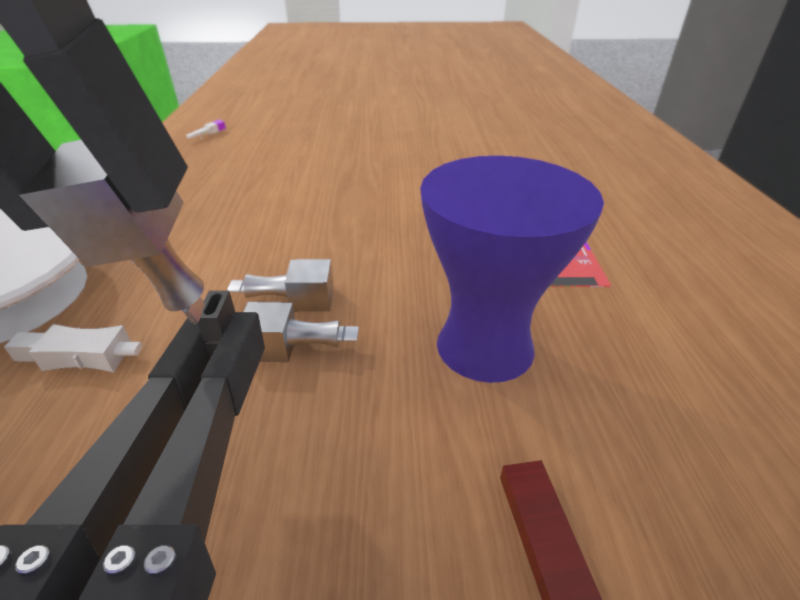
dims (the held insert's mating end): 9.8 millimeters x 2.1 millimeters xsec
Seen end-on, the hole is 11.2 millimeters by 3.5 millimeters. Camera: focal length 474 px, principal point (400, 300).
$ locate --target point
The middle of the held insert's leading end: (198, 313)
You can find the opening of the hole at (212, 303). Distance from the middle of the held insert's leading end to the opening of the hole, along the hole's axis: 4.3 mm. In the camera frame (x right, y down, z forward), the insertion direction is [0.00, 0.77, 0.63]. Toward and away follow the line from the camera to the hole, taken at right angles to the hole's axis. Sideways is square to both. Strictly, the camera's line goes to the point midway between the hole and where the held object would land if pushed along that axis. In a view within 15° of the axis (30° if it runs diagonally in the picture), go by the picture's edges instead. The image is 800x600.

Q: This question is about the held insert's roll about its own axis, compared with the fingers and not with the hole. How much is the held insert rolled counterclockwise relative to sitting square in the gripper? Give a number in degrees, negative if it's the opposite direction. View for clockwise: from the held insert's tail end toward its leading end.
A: 2

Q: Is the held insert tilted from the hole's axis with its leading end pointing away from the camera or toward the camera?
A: Away

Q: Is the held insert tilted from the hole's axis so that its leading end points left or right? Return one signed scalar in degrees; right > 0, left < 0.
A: 13

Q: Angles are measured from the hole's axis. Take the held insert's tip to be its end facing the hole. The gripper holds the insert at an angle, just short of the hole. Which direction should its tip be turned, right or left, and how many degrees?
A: Left, 13 degrees

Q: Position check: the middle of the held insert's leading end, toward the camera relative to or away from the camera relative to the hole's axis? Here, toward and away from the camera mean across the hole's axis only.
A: Toward

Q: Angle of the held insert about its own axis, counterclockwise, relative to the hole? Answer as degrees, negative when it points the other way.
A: 2

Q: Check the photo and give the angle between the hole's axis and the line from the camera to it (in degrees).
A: 53 deg

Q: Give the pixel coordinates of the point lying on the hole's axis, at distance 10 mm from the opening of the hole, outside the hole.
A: (205, 280)

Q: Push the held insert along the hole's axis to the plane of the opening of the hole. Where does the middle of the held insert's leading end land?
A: (202, 323)

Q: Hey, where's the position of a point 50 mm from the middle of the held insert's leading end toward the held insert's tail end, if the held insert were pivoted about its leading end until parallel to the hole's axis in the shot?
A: (145, 164)

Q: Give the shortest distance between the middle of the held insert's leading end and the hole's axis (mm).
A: 10.0 mm

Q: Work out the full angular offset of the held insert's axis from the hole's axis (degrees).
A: 13 deg
